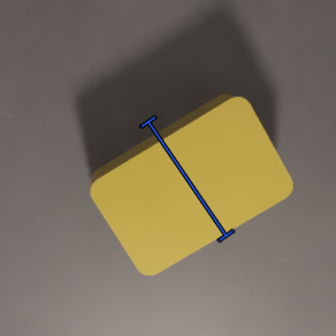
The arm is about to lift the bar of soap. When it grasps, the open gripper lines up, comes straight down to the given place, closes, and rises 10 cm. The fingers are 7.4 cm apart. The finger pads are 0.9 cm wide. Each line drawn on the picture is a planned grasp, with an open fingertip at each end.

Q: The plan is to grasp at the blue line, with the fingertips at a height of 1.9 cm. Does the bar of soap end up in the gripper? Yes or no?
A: Yes
